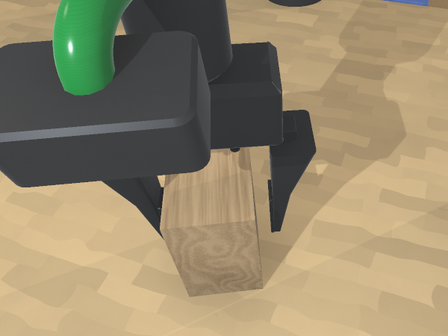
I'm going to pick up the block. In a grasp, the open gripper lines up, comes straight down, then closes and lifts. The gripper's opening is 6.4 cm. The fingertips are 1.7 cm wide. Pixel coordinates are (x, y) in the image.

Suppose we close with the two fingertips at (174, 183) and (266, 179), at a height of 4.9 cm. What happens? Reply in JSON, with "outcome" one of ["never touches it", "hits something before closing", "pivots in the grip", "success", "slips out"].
{"outcome": "success"}
